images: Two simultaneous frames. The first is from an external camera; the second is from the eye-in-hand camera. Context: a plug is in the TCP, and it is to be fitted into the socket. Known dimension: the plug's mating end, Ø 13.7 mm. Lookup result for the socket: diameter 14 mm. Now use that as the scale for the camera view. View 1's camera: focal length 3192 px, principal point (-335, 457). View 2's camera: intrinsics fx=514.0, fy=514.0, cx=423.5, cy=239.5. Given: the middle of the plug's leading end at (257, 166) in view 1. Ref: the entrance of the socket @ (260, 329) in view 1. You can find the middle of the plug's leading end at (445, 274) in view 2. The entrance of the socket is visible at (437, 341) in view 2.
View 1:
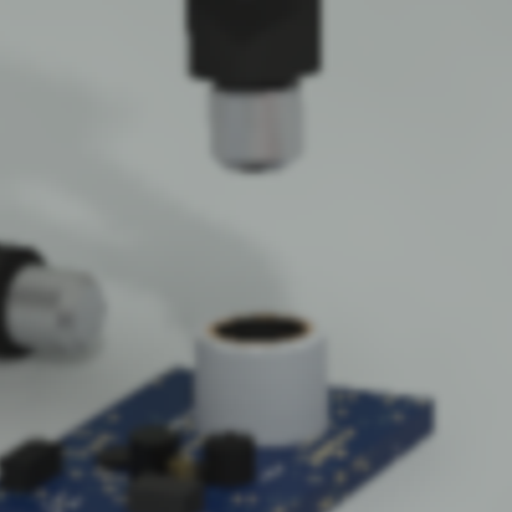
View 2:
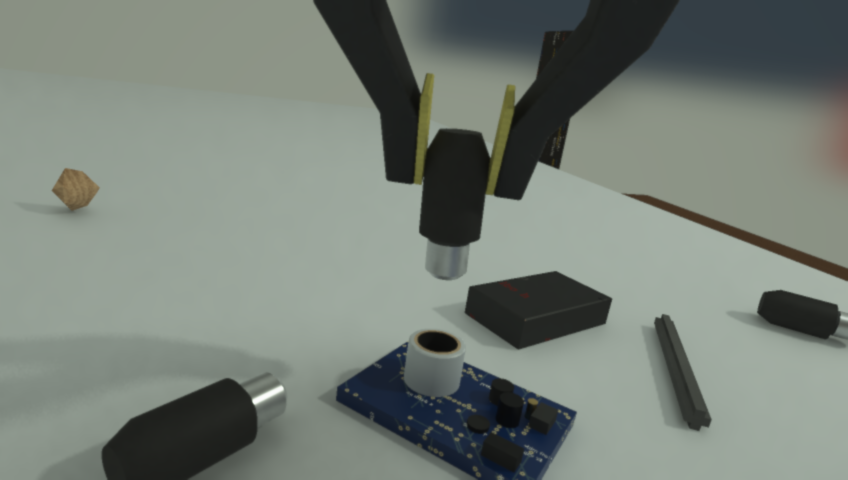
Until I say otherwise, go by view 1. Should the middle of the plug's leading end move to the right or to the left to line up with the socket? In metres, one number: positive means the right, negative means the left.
0.0000
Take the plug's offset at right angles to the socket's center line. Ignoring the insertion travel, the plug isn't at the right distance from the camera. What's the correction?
Bring it closer to the camera.
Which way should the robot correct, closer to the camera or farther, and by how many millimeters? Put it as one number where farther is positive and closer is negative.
-1.0 mm
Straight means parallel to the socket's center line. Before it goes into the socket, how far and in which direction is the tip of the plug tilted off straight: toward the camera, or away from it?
3° toward the camera
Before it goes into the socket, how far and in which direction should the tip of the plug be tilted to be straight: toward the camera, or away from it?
3° away from the camera
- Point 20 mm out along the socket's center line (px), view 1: (257, 199)
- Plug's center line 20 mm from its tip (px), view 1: (254, 30)
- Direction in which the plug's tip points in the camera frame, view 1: [0.07, 0.96, 0.28]
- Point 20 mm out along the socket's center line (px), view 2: (446, 288)
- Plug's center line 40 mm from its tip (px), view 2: (458, 151)
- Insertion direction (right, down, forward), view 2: [-0.13, 0.94, 0.31]
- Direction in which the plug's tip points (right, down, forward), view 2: [-0.09, 0.95, 0.31]
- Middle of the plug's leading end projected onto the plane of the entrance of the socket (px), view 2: (434, 341)
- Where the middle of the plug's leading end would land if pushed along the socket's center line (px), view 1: (259, 327)
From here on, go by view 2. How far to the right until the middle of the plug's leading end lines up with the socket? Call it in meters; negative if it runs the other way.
0.0010
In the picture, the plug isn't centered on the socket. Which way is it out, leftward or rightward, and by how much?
Leftward, 1.0 mm
